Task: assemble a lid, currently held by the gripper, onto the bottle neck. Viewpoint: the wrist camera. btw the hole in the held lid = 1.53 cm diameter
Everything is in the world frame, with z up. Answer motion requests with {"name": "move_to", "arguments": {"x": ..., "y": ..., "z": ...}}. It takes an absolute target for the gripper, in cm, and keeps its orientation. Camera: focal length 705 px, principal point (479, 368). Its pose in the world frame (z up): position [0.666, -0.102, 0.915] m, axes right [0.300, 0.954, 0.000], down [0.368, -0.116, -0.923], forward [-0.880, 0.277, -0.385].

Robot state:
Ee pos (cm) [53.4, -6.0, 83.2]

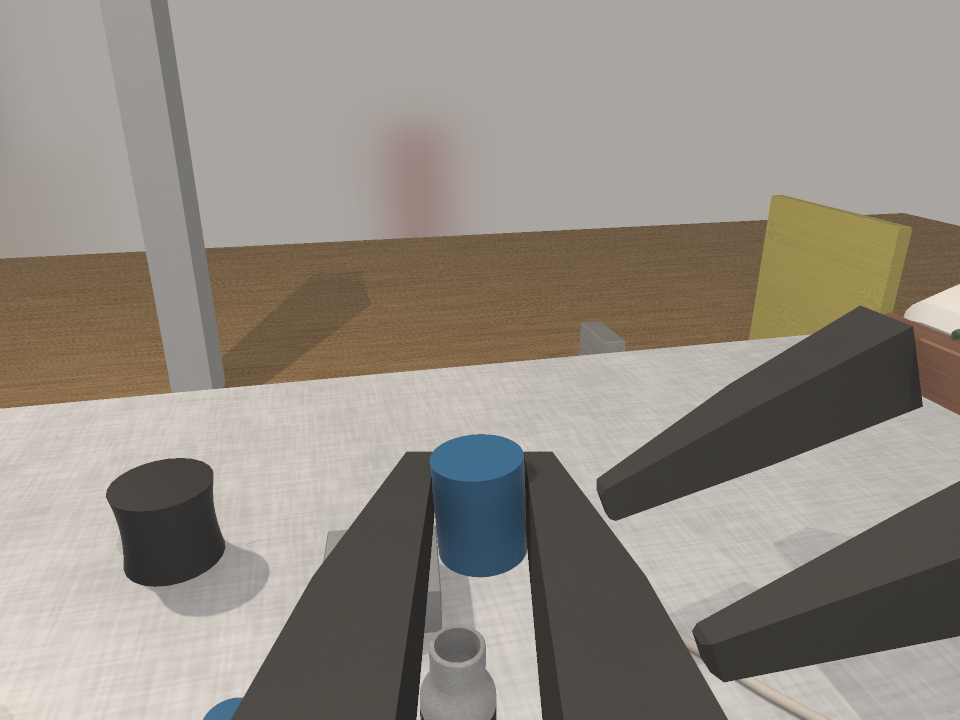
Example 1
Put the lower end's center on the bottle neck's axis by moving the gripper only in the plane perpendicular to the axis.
{"name": "move_to", "arguments": {"x": 52.8, "y": -6.5, "z": 83.2}}
